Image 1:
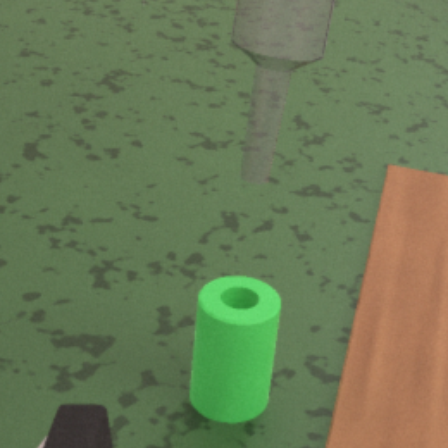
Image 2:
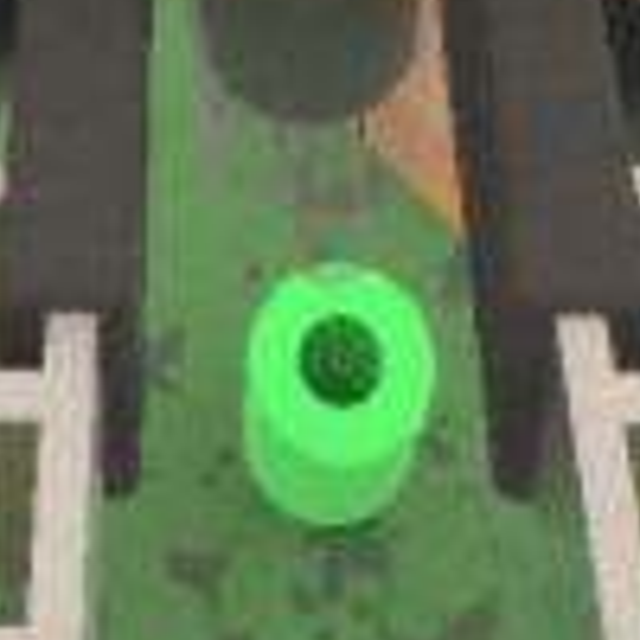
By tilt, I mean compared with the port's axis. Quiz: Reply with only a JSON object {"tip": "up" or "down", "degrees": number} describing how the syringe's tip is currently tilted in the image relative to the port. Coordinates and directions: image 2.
{"tip": "down", "degrees": 8}

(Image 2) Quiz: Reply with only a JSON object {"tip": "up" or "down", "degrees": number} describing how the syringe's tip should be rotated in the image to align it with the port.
{"tip": "up", "degrees": 8}

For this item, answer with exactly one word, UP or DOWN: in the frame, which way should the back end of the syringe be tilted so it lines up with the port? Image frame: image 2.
DOWN

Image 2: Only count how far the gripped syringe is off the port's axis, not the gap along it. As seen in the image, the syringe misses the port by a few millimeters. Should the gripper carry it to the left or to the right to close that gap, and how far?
To the right, 1.6 mm

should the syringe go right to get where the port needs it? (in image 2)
yes

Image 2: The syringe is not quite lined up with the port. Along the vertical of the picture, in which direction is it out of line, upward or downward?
Upward

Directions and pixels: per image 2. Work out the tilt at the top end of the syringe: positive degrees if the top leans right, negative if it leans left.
-5°

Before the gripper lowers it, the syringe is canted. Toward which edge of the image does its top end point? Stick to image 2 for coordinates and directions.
Left

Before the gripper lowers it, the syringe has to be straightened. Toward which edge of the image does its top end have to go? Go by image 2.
Right
